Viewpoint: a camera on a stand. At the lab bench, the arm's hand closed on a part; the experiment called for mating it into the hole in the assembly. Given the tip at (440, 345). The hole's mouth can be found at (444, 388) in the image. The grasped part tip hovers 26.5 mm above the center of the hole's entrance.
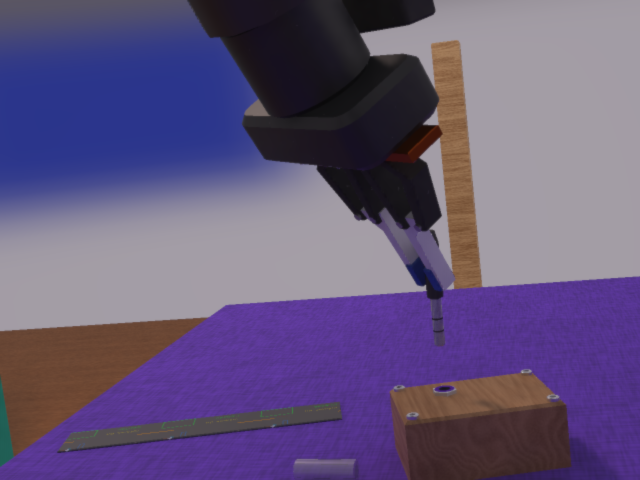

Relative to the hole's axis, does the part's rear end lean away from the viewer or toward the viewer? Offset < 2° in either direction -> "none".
toward

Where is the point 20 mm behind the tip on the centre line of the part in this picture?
(436, 312)

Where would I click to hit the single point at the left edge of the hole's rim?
(438, 389)

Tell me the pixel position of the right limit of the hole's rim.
(450, 388)

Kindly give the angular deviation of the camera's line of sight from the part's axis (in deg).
69°

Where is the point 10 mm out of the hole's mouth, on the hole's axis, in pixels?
(442, 372)

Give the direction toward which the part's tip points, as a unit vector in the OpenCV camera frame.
[0.12, 0.96, 0.23]

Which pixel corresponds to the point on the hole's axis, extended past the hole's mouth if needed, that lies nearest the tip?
(440, 345)

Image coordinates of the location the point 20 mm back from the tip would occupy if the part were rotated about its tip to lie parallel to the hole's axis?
(436, 311)

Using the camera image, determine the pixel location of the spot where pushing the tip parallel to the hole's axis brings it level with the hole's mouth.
(444, 388)
